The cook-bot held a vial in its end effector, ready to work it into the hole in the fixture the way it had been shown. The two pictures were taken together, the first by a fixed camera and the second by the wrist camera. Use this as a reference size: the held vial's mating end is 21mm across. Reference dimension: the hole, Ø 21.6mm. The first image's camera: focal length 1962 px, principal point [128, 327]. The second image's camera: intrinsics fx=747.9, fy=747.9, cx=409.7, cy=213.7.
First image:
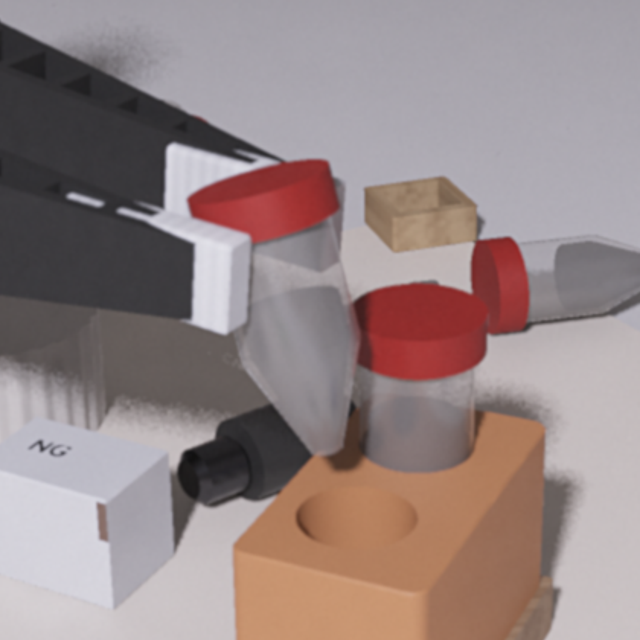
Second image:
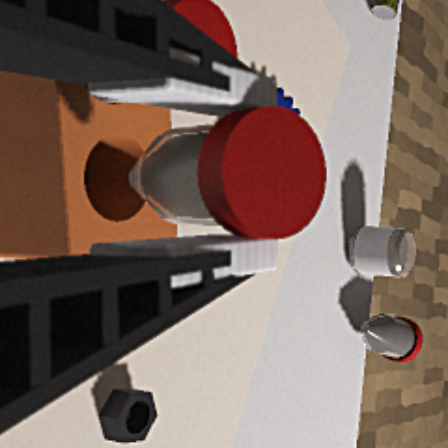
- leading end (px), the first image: [327, 450]
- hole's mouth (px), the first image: [356, 517]
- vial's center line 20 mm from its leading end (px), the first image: [299, 343]
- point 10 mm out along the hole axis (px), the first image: [356, 467]
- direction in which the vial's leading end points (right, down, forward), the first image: [0.26, 0.94, 0.23]
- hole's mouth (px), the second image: [119, 177]
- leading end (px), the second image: [139, 178]
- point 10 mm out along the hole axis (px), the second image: [150, 178]
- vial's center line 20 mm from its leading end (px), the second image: [188, 176]
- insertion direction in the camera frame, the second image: [-0.91, -0.04, 0.40]
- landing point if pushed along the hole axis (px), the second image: [100, 177]
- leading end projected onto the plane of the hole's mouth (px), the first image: [328, 508]
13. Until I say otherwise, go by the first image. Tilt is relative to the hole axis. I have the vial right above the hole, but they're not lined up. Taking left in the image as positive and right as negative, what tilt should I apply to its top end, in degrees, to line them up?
-13.2°
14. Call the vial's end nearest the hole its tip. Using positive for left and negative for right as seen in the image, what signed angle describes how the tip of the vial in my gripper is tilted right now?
-13.2°
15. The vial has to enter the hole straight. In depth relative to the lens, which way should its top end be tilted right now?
Toward the lens
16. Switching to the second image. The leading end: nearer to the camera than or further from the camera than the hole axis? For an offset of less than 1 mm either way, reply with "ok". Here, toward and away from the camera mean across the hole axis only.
nearer
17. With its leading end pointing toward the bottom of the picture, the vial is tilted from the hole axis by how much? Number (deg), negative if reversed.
1.9
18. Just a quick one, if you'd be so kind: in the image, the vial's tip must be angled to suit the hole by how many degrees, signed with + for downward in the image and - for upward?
-1.9°
